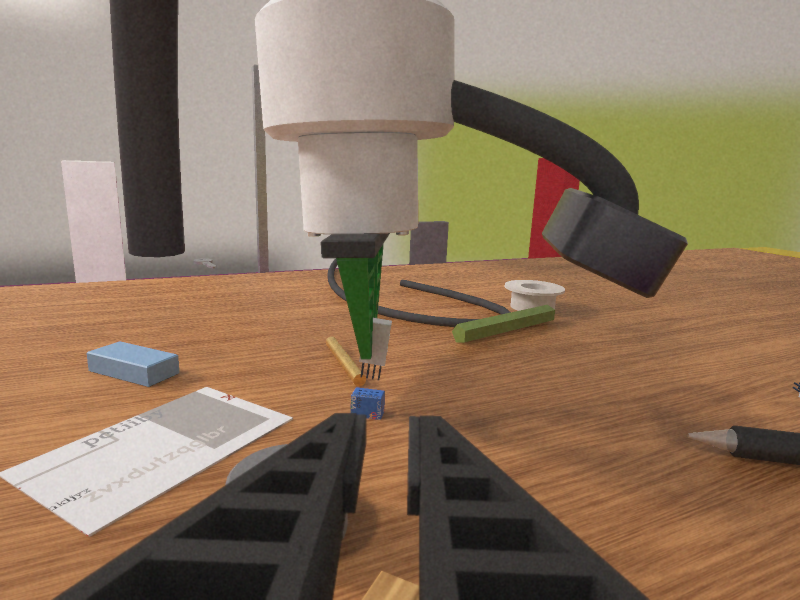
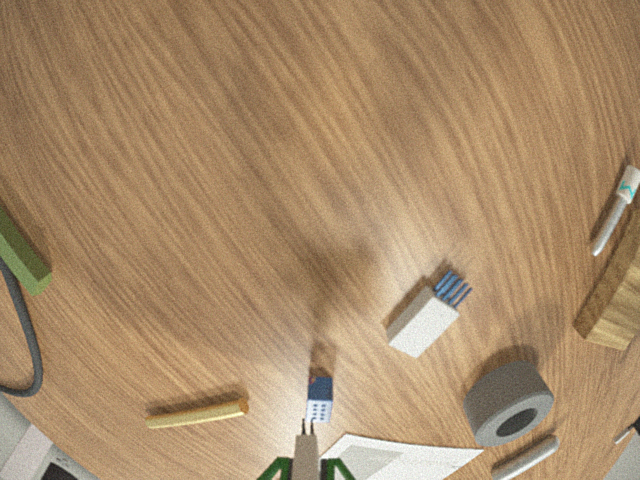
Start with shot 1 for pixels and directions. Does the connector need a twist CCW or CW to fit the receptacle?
It needs a 7.0° twist CW.
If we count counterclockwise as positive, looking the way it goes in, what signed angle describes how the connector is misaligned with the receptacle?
7.0°
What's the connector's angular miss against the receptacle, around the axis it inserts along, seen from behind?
7.0 degrees counterclockwise
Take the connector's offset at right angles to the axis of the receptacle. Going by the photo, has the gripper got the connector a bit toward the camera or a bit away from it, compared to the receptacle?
A bit away from the camera, 2.9 mm.
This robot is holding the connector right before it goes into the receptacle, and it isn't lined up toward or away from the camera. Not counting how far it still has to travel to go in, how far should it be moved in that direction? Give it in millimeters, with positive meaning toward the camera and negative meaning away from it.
+2.9 mm
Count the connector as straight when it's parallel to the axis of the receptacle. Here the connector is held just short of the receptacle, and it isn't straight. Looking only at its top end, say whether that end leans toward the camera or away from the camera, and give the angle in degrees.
Toward the camera, 2.3°
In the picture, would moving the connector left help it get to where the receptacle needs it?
Yes
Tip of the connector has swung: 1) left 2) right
1
